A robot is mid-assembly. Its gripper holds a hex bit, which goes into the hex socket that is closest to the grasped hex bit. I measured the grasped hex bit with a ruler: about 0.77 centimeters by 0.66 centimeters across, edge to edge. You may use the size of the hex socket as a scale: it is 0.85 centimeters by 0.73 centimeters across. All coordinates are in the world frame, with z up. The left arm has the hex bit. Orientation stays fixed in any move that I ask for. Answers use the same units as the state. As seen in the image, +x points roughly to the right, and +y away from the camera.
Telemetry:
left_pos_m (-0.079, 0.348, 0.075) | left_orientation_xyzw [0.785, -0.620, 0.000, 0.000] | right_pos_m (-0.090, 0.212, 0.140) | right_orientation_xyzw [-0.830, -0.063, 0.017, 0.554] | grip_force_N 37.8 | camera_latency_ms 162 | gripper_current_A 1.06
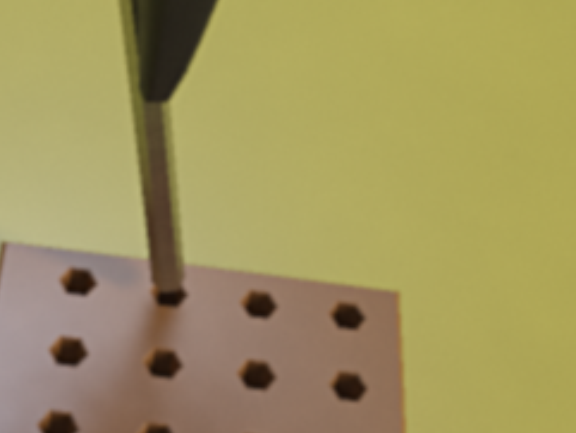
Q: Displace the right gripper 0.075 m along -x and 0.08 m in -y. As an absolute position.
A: (-0.165, 0.132, 0.140)
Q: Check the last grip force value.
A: 37.8 N
